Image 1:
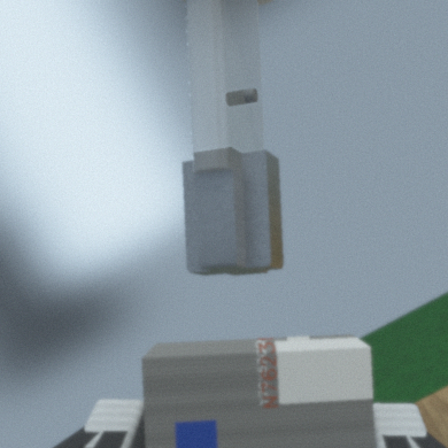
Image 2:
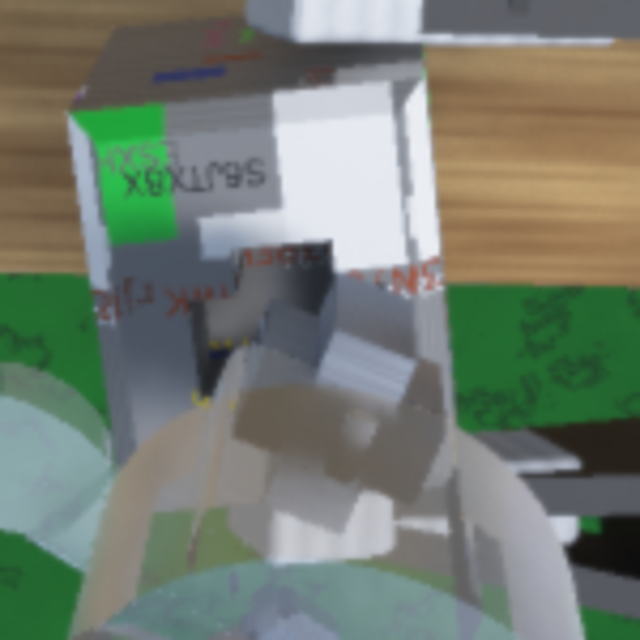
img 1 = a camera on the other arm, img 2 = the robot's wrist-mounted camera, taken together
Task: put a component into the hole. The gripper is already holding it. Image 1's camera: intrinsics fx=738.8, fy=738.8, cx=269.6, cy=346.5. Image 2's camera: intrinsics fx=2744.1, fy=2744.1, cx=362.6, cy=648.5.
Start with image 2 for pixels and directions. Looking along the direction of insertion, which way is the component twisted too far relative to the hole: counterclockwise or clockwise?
clockwise

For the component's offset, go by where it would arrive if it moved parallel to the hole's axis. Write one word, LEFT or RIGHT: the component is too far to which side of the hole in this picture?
RIGHT

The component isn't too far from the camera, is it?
No, it isn't.

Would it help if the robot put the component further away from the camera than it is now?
Yes
